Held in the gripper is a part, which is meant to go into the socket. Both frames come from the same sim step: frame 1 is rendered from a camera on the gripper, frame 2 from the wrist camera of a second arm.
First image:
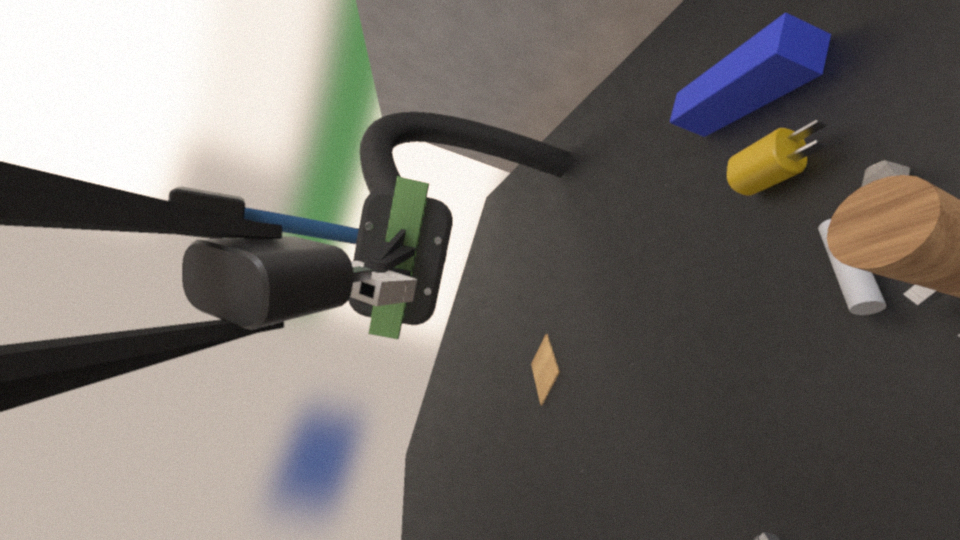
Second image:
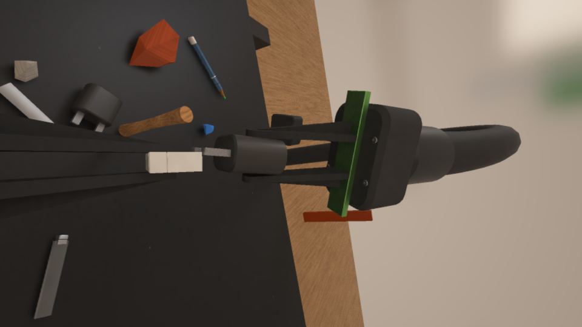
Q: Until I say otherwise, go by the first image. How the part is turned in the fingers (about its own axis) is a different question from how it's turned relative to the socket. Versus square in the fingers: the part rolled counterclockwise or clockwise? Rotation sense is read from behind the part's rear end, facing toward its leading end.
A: clockwise
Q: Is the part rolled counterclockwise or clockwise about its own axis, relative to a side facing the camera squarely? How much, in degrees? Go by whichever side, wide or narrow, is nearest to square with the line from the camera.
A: 17° clockwise
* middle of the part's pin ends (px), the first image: (344, 267)
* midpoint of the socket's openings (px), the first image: (346, 282)
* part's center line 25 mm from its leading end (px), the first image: (292, 274)
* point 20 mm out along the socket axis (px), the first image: (305, 285)
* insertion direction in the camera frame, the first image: [0.44, -0.02, 0.90]
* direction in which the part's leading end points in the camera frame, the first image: [0.41, -0.10, 0.90]
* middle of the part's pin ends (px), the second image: (197, 150)
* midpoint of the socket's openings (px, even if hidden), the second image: (195, 161)
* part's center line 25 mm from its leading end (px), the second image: (238, 154)
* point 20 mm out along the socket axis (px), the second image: (229, 160)
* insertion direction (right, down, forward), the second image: [-0.84, 0.02, -0.54]
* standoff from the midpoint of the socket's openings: 0.9 mm
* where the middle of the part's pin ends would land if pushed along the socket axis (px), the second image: (195, 150)
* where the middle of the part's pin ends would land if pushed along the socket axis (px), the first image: (346, 267)
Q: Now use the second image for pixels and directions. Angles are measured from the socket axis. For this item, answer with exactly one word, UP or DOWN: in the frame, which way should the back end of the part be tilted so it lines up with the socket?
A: UP
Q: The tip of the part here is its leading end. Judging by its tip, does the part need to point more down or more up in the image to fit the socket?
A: down
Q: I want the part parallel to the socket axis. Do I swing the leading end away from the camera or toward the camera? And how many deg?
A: 3° away
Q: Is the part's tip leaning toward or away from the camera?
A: It's leaning toward the camera.
